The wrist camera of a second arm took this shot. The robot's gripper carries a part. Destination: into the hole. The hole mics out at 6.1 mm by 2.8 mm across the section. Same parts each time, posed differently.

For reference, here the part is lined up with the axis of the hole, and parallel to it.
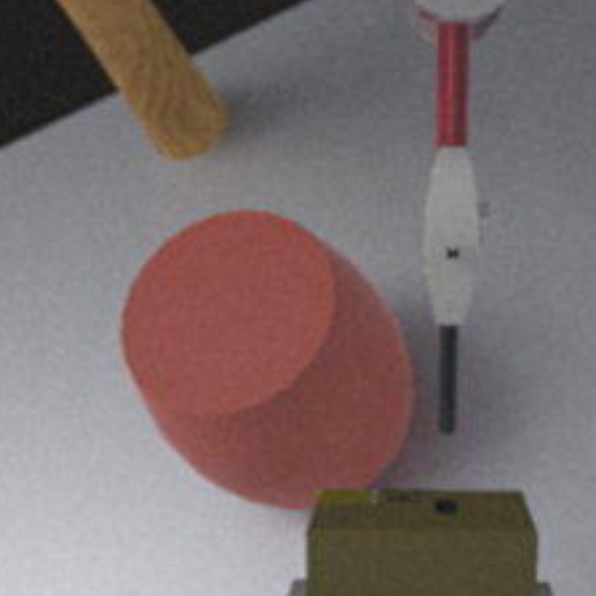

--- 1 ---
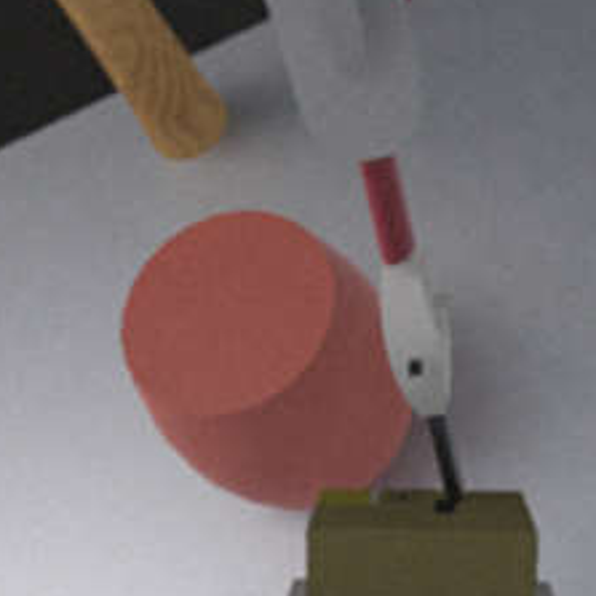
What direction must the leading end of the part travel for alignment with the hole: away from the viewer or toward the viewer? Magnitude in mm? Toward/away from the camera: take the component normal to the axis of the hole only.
toward, 2.6 mm
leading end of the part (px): (455, 492)
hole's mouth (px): (445, 506)
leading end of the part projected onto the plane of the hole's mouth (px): (455, 500)
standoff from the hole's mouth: 1.0 mm

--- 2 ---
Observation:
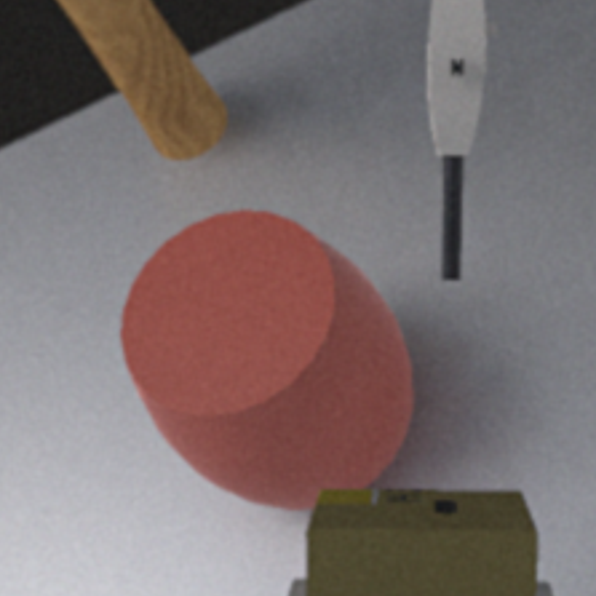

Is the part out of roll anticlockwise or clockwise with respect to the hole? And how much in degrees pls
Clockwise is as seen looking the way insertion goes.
0 degrees

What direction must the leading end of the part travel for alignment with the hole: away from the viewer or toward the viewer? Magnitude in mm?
away, 5.1 mm
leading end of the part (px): (450, 279)
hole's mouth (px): (445, 506)
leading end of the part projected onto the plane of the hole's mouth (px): (446, 519)
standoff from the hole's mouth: 26.8 mm

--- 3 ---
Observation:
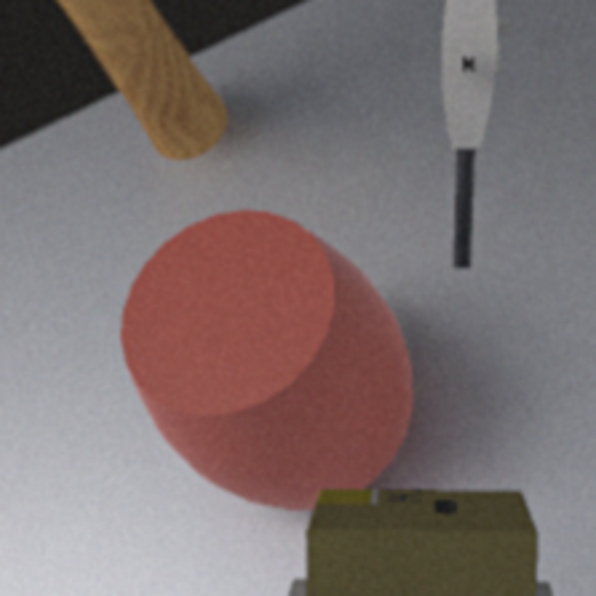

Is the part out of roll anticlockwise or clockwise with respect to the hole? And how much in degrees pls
clockwise, 3 degrees

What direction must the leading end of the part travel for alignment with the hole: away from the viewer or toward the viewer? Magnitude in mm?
toward, 0.1 mm
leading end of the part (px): (461, 267)
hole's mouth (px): (445, 506)
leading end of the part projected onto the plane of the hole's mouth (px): (456, 506)
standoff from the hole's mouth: 27.8 mm

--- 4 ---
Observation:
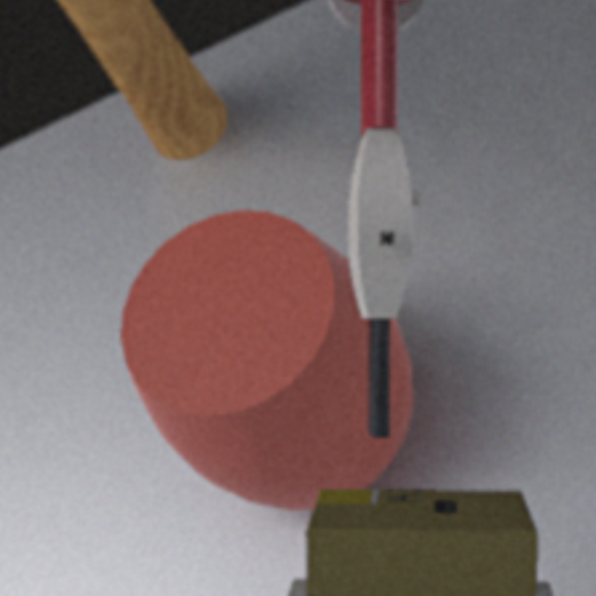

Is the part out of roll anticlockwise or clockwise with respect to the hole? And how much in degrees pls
anticlockwise, 9 degrees

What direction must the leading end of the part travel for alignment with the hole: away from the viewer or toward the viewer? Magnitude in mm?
away, 8.6 mm
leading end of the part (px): (378, 435)
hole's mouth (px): (445, 506)
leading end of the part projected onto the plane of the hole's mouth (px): (378, 527)
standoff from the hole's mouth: 10.5 mm

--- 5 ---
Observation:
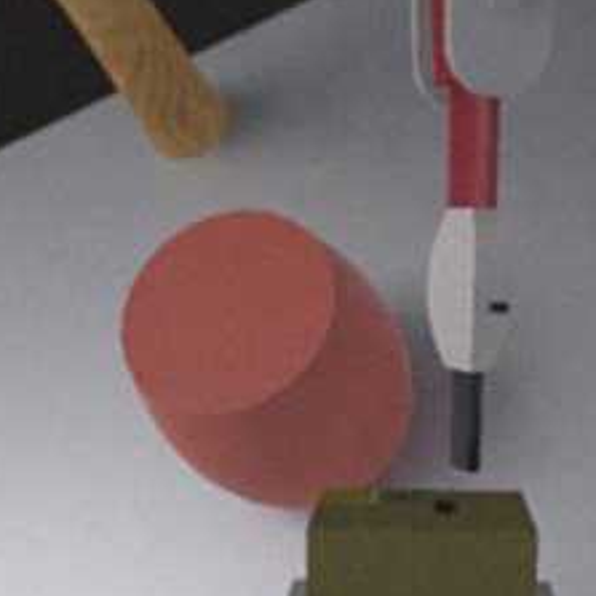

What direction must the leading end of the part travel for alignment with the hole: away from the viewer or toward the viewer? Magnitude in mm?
toward, 6.1 mm
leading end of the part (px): (465, 468)
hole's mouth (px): (445, 506)
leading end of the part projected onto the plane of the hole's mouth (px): (464, 493)
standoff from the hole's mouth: 3.2 mm

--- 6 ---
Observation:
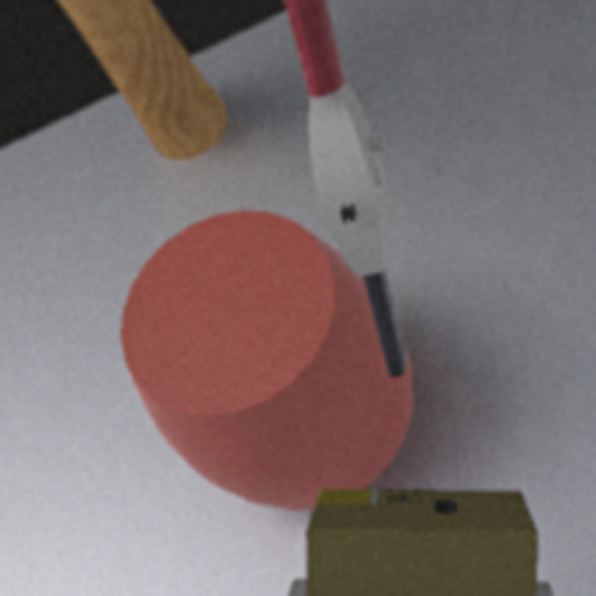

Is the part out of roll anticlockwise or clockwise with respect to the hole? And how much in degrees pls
clockwise, 5 degrees
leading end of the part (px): (398, 367)
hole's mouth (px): (445, 506)
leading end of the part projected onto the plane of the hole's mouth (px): (397, 506)
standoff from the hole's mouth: 16.6 mm

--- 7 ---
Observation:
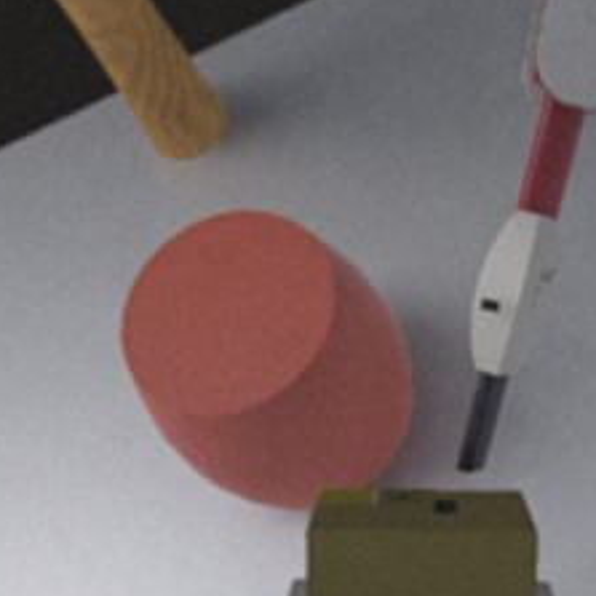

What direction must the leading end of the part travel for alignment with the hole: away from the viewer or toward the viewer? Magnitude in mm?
toward, 5.2 mm
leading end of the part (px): (469, 469)
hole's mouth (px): (445, 506)
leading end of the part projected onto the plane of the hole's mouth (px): (469, 495)
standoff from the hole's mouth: 3.4 mm
